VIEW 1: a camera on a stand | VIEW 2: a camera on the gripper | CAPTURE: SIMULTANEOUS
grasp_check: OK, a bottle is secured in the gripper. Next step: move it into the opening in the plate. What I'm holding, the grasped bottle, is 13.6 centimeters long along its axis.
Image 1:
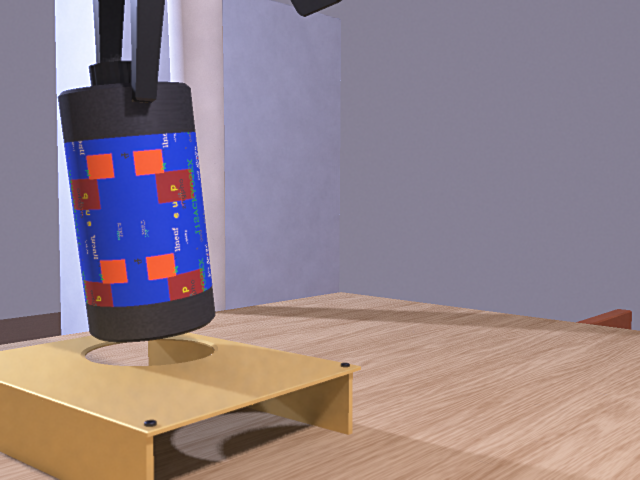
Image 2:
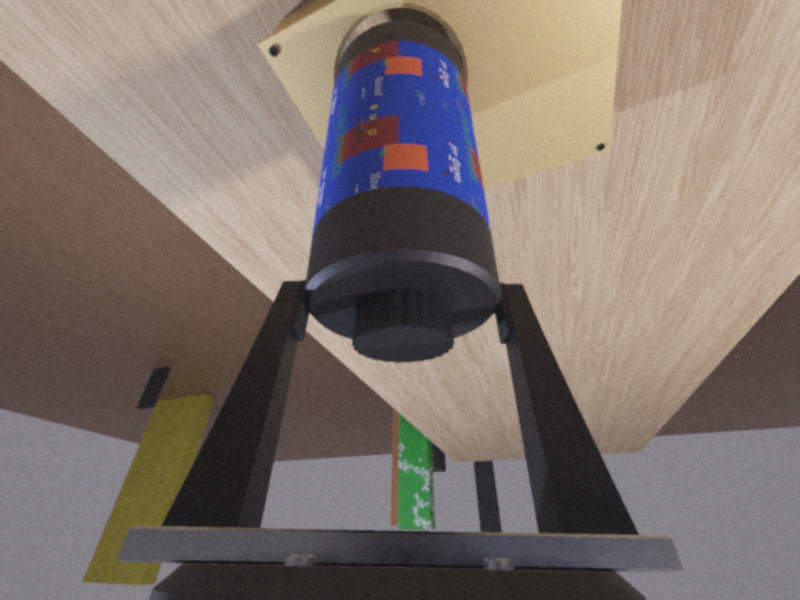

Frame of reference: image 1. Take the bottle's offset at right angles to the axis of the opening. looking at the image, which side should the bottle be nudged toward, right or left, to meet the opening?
left

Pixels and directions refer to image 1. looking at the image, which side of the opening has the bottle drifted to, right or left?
right

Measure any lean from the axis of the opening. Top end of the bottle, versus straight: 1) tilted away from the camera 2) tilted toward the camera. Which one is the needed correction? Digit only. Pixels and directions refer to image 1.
1

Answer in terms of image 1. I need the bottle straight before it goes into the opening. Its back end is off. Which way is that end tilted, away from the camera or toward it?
Toward the camera.

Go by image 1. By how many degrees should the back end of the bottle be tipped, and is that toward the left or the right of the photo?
6.1°, toward the right.
